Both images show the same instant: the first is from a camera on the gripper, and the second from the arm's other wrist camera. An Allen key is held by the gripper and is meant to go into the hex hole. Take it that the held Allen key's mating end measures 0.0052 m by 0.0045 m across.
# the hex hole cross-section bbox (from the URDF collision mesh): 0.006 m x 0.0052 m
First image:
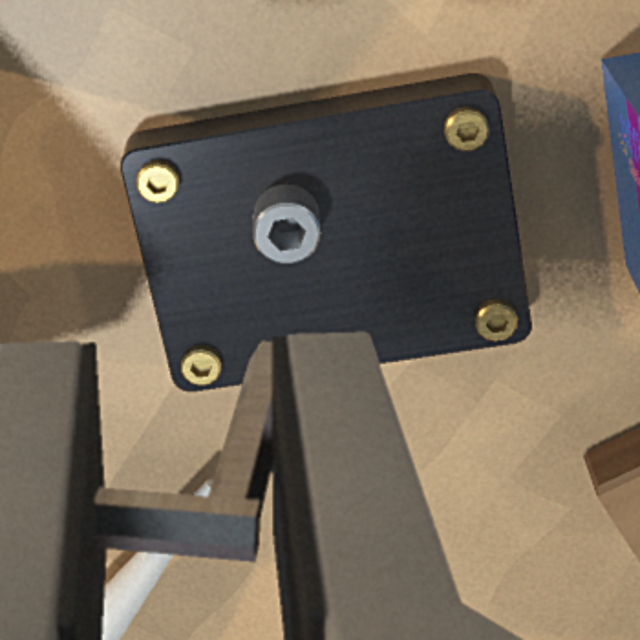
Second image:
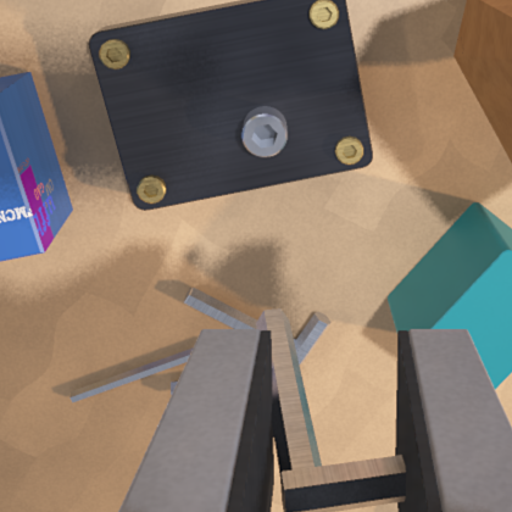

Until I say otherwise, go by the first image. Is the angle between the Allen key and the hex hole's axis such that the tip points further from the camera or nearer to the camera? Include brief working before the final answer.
If it were straight, the Allen key would be seen about 31° from end-on
It's seen about 27° from end-on
Its back end leans 31 - 27 = 4° nearer to the camera, so its tip points further from the camera
Answer: Further
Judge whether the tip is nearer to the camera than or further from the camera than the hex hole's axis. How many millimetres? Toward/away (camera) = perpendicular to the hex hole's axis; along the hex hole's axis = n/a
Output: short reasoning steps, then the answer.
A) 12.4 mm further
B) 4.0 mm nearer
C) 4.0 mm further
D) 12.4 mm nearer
The first image: tip at (273, 359), hex hole at (286, 234)
The second image: tip at (272, 320), hex hole at (264, 136)
Let g be the gap along the axis, d the offset away from the first image's camera, and s the offset to the right in the first image
s ≈ -1.7 mm
In the first image it looks 13.7 mm out along the axis: 0.44 g + 0.9 d + 0.01 s = 13.7
In the second image it looks 28.7 mm out along the axis: 0.3 g - 0.95 d + 0.07 s = 28.7
Solving: g = 56.6 mm, d = -12.4 mm
Answer: D
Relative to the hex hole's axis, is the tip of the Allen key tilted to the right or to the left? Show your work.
Tip at (273, 359)
30 mm back along its center line: (234, 506)
If it were straight, that would be at (272, 531)
The difference has a component of 38.4 px to the left
At about 11.08 px/mm, that's 38.4 / 11.08 = 3.5 mm
Its back end leans asin(3.5 / 30) = 7° that way, so its tip points to the right
Answer: Right
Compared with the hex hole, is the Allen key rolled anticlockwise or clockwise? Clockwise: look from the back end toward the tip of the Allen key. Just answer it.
Clockwise
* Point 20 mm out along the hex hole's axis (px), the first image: (287, 298)
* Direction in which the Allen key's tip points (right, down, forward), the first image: [0.18, -0.27, 0.95]
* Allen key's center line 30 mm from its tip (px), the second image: (300, 467)
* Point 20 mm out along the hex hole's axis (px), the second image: (263, 166)
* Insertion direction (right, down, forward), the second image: [-0.07, -0.28, 0.96]
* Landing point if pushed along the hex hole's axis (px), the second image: (273, 188)
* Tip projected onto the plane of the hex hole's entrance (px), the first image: (274, 157)
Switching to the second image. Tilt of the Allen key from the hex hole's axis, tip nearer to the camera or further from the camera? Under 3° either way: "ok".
Nearer
